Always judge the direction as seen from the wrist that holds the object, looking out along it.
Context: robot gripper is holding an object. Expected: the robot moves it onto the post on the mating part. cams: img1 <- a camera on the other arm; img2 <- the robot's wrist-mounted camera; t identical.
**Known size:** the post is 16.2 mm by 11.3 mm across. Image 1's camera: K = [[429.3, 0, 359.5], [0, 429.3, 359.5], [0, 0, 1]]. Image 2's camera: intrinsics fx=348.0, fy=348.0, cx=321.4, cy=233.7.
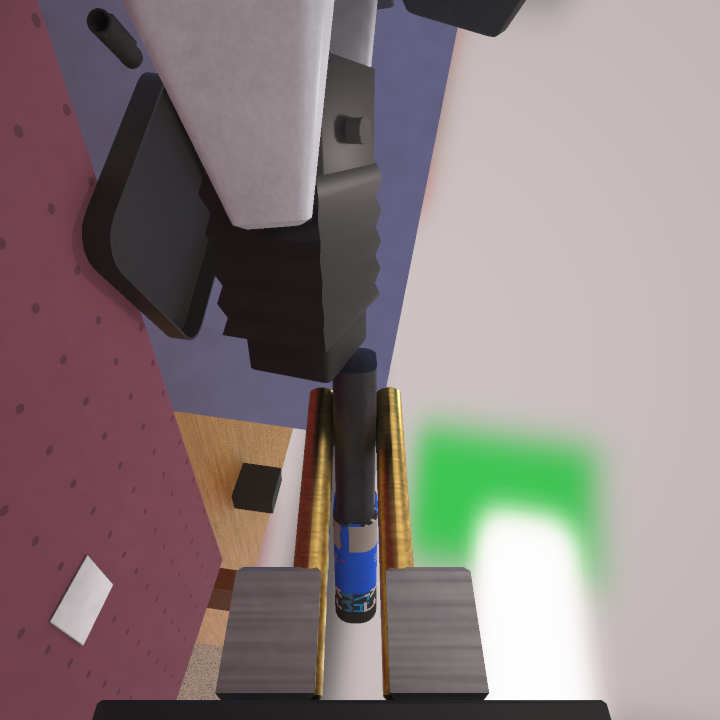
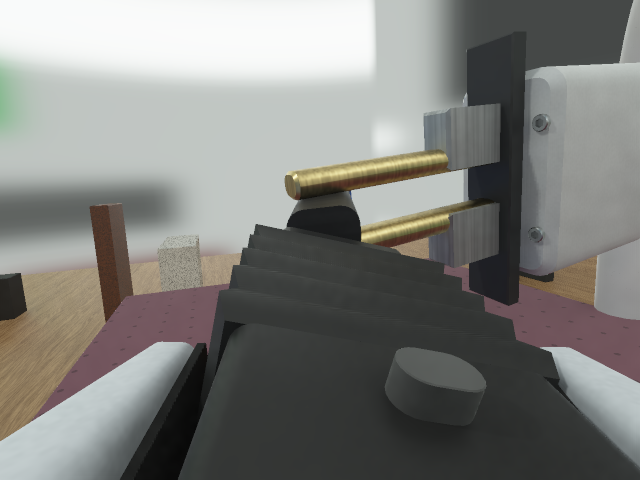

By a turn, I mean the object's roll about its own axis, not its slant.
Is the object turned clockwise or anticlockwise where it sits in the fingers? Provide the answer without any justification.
clockwise
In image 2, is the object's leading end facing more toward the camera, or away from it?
away
